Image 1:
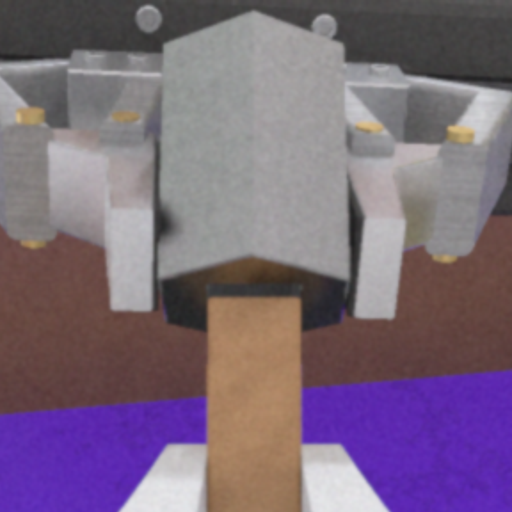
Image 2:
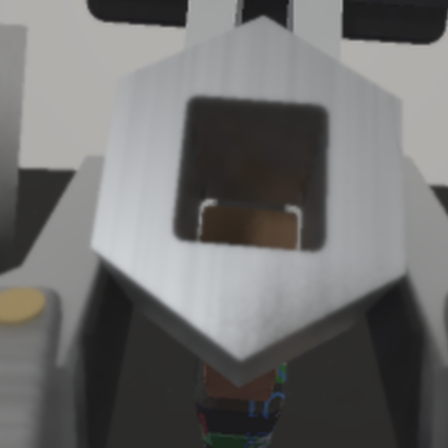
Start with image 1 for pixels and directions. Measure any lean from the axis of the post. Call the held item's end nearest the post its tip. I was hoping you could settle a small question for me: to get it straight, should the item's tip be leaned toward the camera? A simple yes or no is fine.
No
